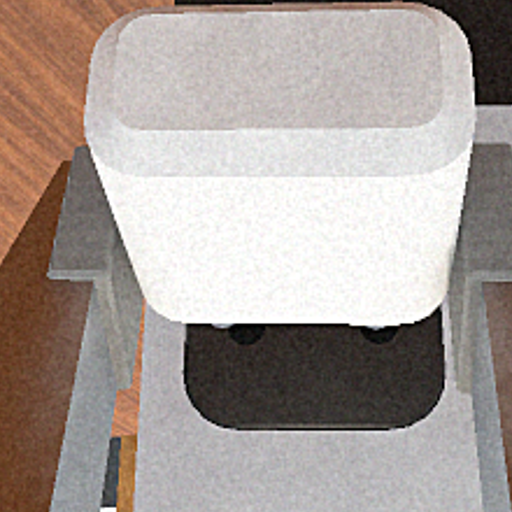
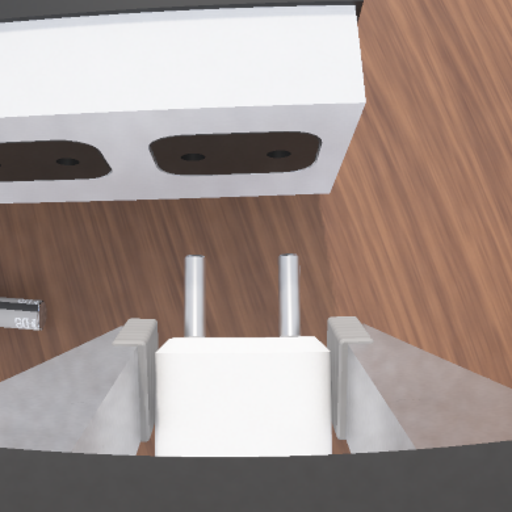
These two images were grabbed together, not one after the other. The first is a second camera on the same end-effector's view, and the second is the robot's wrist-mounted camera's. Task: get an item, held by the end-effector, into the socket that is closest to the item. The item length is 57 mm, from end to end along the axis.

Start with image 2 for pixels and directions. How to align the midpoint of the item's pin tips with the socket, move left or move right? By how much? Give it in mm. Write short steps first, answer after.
Tip at (241, 255), socket at (235, 155)
Gap along the axis ≈ 23.5 mm
Pushed straight in, it lands at (238, 145)
Its miss has a component of 2.8 px right
Scale that way ≈ 4.62 px/mm
Offset = 2.8 / 4.62 = 0.6 mm
Final answer: 0.6 mm left

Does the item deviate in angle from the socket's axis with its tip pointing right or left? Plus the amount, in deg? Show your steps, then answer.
Tip at (241, 255)
30 mm back along its center line: (243, 403)
If it were straight, that would be at (245, 403)
The difference has a component of 2.9 px left
At about 5.07 px/mm, that's 2.9 / 5.07 = 0.6 mm
Its back end leans asin(0.6 / 30) = 1° that way, so its tip points right
Final answer: 1 degree right

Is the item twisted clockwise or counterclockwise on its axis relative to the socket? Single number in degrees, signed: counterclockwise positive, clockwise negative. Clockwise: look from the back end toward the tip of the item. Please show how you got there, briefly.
Across its tip, its midline runs from (184, 255) to (298, 254)
Matched to the socket, that would run from (184, 256) to (298, 254)
So it's rolled about 1° clockwise
Final answer: -1

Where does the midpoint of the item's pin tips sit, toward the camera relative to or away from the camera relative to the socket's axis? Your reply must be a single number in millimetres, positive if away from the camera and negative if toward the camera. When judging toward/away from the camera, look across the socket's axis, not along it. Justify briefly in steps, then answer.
Image 2: tip at (241, 255), socket at (235, 155)
Image 1: tip at (298, 313), socket at (312, 326)
Let g be the gap along the axis, d the offset away from image 2's camera, and s the offset to the right in image 2
s ≈ 0.6 mm
In image 2 it looks 20.2 mm out along the axis: 0.95 g + 0.31 d = 20.2
In image 1 it looks 1.8 mm out along the axis: 0.34 g + 0.93 d + 0.12 s = 1.8
Solving: g = 23.5 mm, d = -6.7 mm
Final answer: -6.7
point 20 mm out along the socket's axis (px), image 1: (305, 273)
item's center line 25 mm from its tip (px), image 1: (290, 227)
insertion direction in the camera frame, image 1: [0.12, 0.52, 0.85]
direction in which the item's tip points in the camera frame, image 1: [0.10, 0.54, 0.84]
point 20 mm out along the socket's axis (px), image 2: (238, 244)
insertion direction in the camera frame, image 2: [-0.02, -0.95, 0.30]
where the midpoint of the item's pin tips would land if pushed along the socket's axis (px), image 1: (308, 371)
